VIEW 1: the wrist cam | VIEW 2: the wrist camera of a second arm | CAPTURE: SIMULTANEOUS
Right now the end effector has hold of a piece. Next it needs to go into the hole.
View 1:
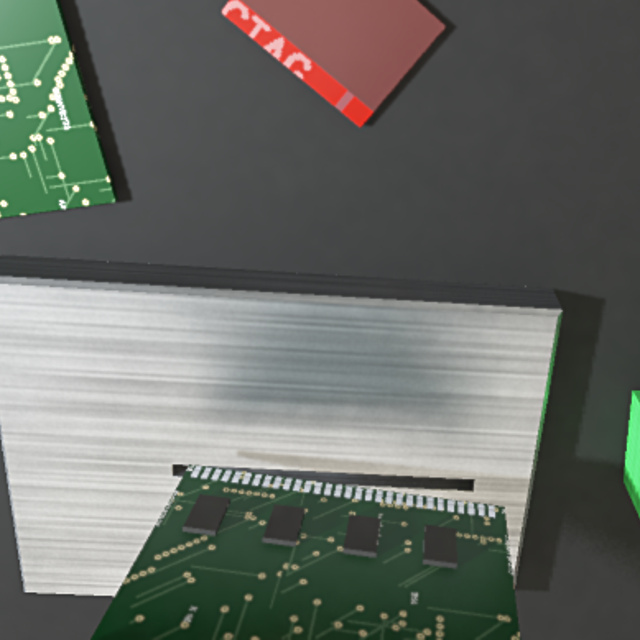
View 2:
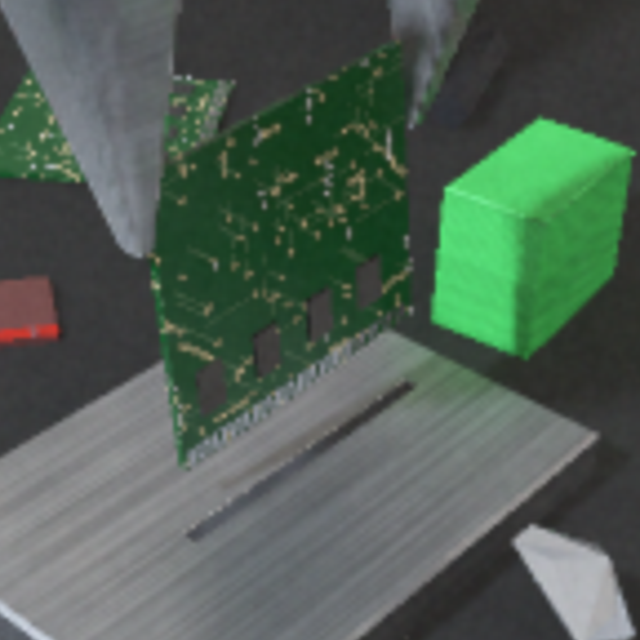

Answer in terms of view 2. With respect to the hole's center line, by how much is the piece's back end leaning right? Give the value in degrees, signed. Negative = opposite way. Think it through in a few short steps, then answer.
Leading end at (302, 387)
50 mm back along its center line: (282, 154)
If it were straight, that would be at (312, 152)
The difference has a component of 29.6 px left
At about 5.83 px/mm, that's 29.6 / 5.83 = 5.1 mm
Its back end leans asin(5.1 / 50) = 6° that way, so its leading end points right
Answer: -6
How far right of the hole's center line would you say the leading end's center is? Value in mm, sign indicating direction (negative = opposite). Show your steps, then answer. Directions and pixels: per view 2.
Leading end at (302, 387), hole at (307, 455)
Gap along the axis ≈ 10.2 mm
Pushed straight in, it lands at (300, 430)
Its miss has a component of 8.8 px left
Scale that way ≈ 5.24 px/mm
Offset = 8.8 / 5.24 = 1.7 mm
Answer: -1.7
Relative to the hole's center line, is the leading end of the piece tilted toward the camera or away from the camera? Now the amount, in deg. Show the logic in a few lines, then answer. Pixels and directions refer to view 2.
Leading end at (302, 387)
50 mm back along its center line: (282, 154)
If it were straight, that would be at (312, 152)
The difference has a component of 2.3 px toward the camera
At about 2.71 px/mm, that's 2.3 / 2.71 = 0.8 mm
Its back end leans asin(0.8 / 50) = 1° that way, so its leading end points away from the camera
Answer: away, 1 deg
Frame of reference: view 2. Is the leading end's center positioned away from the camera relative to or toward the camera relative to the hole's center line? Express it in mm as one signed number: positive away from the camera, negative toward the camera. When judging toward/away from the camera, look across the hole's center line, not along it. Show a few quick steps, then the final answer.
View 2: leading end at (302, 387), hole at (307, 455)
View 1: leading end at (346, 488), hole at (324, 478)
Let g be the gap along the axis, d the offset away from view 2's camera, and s the offset to the right in view 2
s ≈ -1.7 mm
In view 2 it looks 12.7 mm out along the axis: 0.78 g + 0.62 d = 12.7
In view 1 it looks 1.4 mm out along the axis: 0.63 g - 0.52 d + 0.57 s = 1.4
Solving: g = 10.1 mm, d = 7.7 mm
Answer: 7.7
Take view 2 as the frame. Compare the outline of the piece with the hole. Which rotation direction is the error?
Clockwise
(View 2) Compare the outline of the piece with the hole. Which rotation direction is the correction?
Counterclockwise
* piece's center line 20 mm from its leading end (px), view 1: (331, 558)
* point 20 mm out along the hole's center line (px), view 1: (315, 548)
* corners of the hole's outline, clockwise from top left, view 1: (172, 464), (474, 480), (472, 491), (172, 476)
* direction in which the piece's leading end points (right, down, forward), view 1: [0.06, -0.30, 0.95]
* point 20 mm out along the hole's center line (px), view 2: (312, 369)
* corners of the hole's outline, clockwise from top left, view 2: (183, 533), (405, 379), (417, 386), (196, 541)
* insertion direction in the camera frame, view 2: [-0.03, 0.81, 0.58]
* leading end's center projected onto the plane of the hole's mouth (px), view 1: (348, 455)
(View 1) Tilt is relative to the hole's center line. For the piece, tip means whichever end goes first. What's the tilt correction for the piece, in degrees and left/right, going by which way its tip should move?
5° left
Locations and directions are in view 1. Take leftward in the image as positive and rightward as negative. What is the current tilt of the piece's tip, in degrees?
-5°
